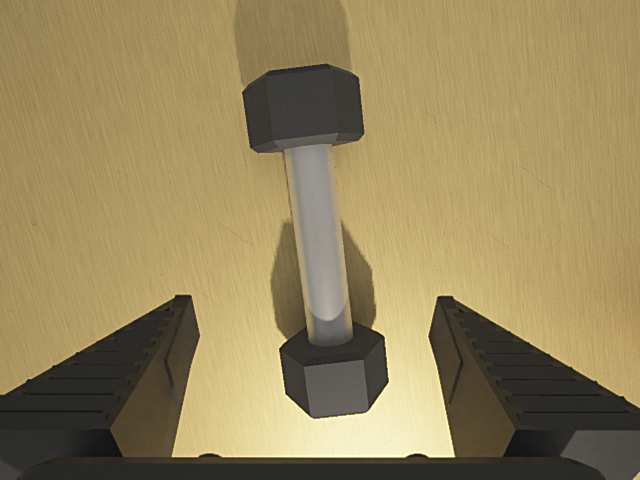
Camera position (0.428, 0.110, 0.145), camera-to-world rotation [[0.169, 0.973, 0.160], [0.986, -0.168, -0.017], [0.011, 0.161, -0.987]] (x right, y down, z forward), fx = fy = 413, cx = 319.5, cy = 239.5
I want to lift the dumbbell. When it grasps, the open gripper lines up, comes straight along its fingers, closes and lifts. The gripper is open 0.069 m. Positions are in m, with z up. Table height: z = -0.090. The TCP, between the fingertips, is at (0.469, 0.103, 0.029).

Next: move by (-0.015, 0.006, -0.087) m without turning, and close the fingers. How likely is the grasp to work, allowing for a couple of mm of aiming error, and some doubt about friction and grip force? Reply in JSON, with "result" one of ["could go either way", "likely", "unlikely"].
{"result": "could go either way"}
